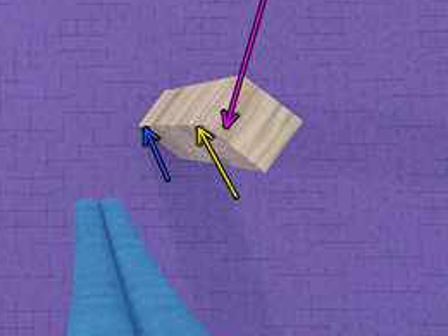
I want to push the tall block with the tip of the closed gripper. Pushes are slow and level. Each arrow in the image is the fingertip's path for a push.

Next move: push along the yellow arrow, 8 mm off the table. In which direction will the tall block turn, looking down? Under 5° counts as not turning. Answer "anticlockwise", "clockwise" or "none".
anticlockwise

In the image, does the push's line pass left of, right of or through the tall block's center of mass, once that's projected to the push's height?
Right of it

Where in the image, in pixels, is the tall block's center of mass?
[205, 123]

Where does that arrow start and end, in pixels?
From [236, 197] to [199, 128]
